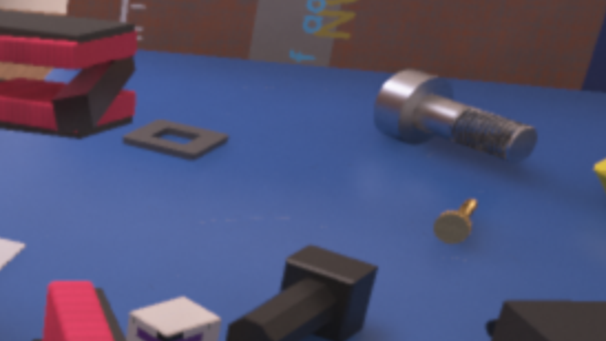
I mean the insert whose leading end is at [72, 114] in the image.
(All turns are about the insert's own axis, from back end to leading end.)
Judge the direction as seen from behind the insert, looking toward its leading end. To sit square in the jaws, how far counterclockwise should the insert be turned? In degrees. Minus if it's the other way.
11
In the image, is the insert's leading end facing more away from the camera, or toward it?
toward
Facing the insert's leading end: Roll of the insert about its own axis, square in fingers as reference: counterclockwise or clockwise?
counterclockwise
